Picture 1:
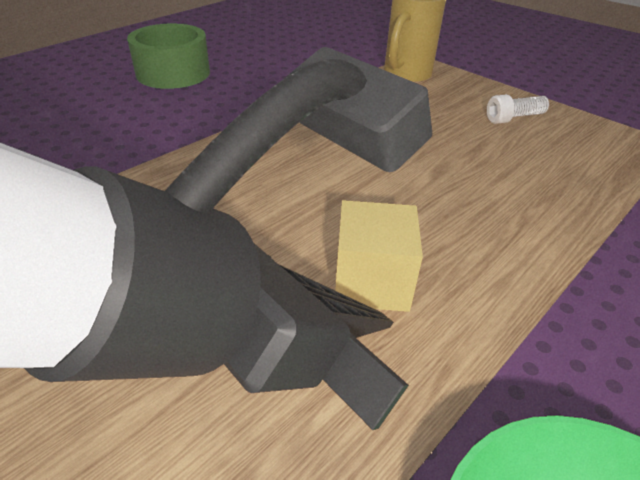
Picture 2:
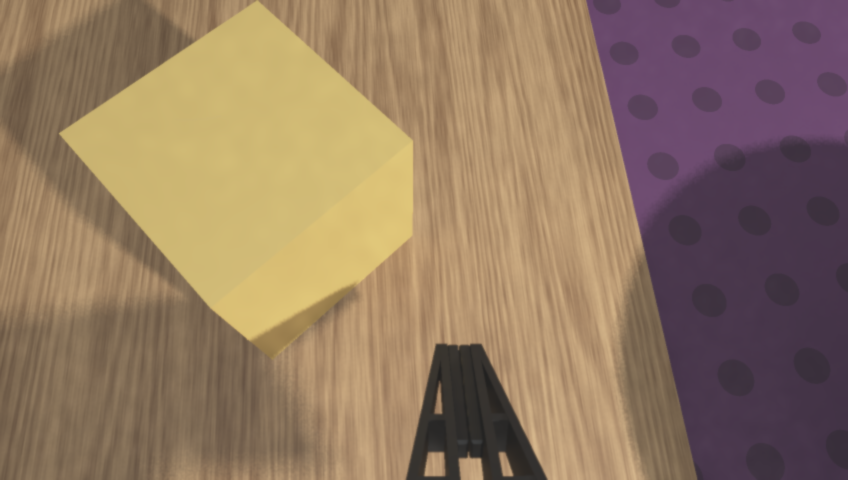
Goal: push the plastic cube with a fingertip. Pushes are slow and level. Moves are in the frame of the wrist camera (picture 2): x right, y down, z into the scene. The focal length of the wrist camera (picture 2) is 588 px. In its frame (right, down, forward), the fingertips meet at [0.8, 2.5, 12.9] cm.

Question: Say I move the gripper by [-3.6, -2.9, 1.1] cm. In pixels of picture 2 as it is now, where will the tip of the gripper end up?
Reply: [303, 222]

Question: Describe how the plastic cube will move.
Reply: It slides along with almost no turn.
